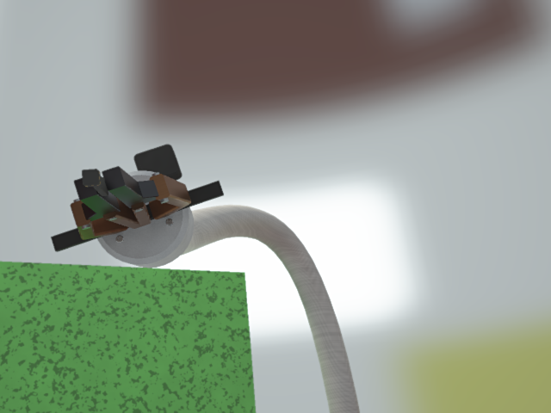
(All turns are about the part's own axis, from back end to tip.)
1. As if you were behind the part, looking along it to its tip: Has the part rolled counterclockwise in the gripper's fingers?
Yes

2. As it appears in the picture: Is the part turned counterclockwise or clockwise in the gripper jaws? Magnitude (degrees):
13.9° clockwise

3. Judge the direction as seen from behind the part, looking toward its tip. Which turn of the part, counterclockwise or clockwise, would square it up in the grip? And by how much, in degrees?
13.9° clockwise

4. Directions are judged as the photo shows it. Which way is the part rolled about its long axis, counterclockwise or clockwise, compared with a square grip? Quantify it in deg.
13.9° clockwise
